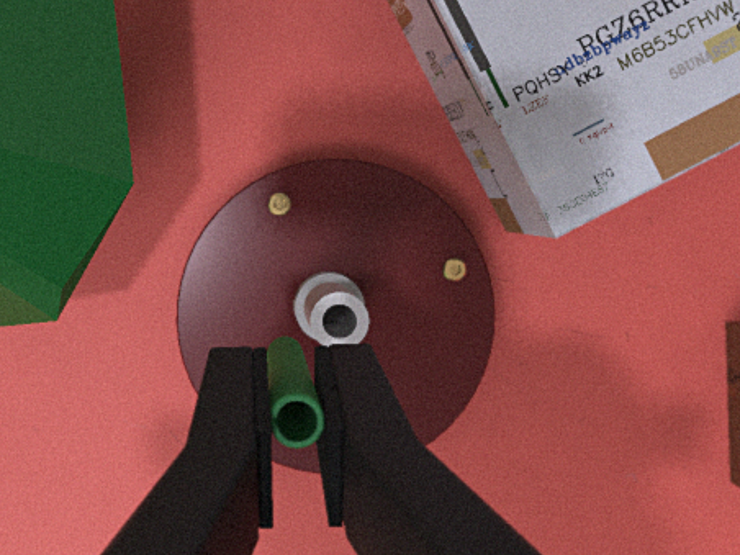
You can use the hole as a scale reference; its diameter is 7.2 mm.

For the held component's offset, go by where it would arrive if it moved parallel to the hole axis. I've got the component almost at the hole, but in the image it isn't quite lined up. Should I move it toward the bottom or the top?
top
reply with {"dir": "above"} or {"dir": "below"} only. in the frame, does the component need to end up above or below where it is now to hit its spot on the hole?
{"dir": "above"}
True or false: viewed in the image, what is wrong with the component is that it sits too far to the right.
False
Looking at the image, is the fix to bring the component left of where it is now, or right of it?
The fix is to bring it right.
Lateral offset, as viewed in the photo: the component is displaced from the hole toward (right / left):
Left
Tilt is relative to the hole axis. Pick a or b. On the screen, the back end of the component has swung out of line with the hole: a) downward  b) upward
b
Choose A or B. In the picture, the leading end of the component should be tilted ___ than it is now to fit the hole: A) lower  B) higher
B
